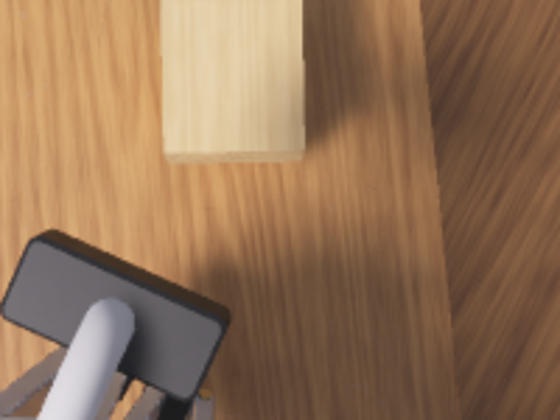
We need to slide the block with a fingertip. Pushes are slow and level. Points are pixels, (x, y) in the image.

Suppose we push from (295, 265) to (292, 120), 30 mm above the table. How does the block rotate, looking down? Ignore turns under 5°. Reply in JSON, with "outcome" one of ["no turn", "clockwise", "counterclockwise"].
{"outcome": "counterclockwise"}
